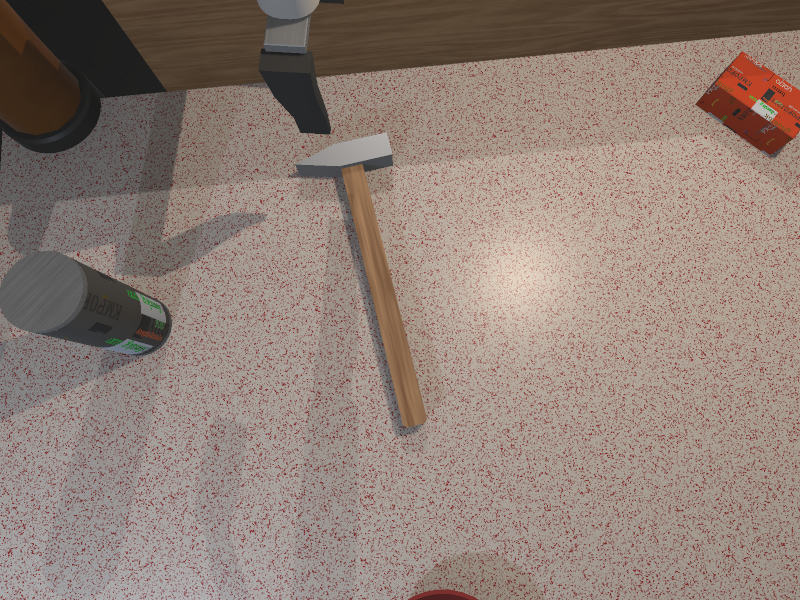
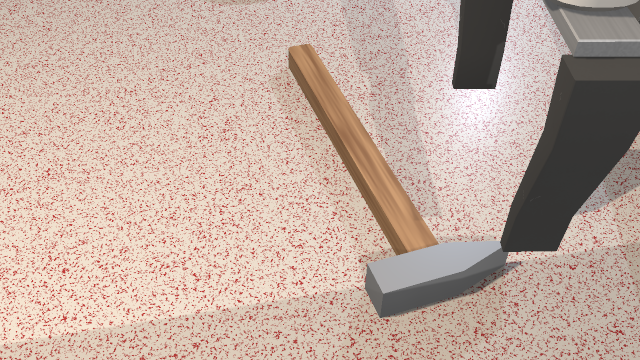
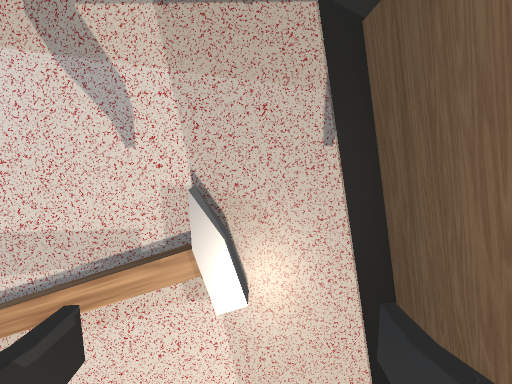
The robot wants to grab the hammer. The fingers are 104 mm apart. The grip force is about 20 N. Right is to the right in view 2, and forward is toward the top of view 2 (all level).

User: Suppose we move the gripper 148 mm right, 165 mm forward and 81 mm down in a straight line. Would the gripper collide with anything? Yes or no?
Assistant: Yes
